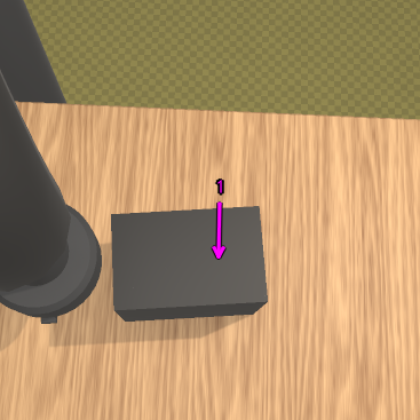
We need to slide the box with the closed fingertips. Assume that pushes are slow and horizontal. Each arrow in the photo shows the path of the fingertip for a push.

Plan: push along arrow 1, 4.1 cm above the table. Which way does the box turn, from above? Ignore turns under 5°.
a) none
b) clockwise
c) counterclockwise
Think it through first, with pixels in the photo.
The push goes from (219, 203) to (218, 256).
In the photo, it goes mostly down.
The center of mass is at (187, 268).
The push's line passes right of the center of mass.
Pushing down, right of the center of mass, turns it clockwise.
Answer: b
